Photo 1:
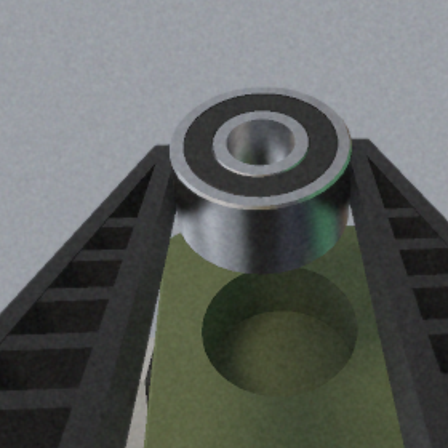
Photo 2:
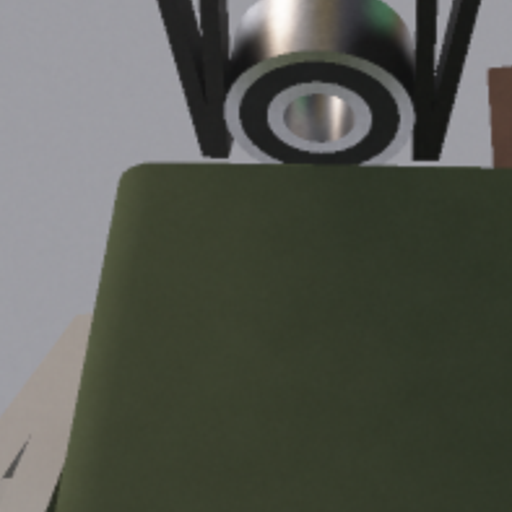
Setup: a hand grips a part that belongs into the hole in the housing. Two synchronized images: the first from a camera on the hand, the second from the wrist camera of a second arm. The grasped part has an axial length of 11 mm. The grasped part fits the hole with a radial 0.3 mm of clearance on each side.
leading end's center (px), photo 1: (263, 206)
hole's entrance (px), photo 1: (279, 326)
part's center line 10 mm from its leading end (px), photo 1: (260, 146)
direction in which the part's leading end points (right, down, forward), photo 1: [0.01, 0.81, 0.58]
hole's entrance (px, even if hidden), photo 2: (324, 300)
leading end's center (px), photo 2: (319, 118)
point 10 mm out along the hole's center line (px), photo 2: (328, 221)
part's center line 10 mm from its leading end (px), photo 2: (323, 56)
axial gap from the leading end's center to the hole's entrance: 24.5 mm
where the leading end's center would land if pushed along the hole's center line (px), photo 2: (308, 298)
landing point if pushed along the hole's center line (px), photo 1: (268, 328)
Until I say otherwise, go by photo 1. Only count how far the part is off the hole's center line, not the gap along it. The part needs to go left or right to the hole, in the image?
Right
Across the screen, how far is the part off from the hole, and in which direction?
1.6 mm to the left
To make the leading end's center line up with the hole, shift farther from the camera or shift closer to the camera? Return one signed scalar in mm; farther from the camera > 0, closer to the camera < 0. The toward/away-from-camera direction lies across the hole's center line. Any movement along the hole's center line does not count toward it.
0.3
